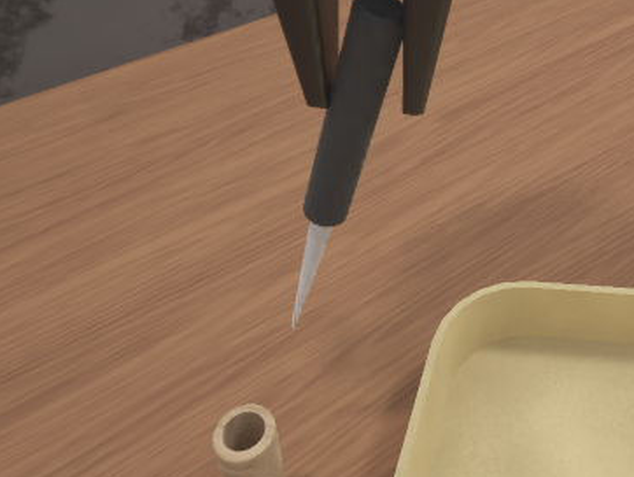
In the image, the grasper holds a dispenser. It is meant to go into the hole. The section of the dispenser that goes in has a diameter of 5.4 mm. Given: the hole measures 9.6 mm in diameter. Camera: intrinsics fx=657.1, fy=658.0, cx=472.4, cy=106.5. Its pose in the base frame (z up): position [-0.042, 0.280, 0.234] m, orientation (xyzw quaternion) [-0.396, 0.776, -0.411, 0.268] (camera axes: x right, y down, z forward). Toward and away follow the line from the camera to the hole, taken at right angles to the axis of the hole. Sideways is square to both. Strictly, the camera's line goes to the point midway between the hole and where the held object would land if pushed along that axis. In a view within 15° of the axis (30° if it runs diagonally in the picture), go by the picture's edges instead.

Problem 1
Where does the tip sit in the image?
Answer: [293, 326]
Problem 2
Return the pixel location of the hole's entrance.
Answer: [244, 431]
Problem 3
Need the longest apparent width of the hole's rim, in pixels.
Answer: 47 px
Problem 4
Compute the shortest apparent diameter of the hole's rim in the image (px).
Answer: 36 px
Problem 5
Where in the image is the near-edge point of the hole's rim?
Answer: [246, 450]
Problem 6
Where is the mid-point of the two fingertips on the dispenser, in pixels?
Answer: [369, 99]
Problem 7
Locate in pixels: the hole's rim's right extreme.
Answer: [265, 424]
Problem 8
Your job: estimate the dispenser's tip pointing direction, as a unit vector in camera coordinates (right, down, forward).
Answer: [-0.31, 0.72, 0.62]
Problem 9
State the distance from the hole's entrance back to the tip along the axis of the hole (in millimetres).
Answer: 7.3 mm
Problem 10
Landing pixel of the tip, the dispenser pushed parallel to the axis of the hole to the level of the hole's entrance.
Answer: [295, 344]
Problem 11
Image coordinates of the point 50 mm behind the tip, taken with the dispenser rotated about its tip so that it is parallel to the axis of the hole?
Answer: [272, 173]
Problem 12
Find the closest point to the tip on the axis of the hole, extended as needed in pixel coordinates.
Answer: [239, 412]
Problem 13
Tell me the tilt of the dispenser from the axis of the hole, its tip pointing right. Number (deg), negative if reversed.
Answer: -11
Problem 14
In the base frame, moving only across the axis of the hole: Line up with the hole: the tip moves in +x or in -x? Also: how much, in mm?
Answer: -x, 16.3 mm
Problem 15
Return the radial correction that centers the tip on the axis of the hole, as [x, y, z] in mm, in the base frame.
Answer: [-16.3, 18.4, 0.3]
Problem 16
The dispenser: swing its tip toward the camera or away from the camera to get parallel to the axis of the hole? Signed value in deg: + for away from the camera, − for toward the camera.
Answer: -12
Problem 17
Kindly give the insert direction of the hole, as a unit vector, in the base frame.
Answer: [0.11, 0.11, -0.99]
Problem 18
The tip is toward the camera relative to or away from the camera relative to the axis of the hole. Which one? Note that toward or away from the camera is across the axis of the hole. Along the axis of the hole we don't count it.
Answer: away
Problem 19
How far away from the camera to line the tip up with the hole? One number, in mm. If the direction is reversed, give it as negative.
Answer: -19.4
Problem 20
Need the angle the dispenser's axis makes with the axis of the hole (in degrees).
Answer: 16°
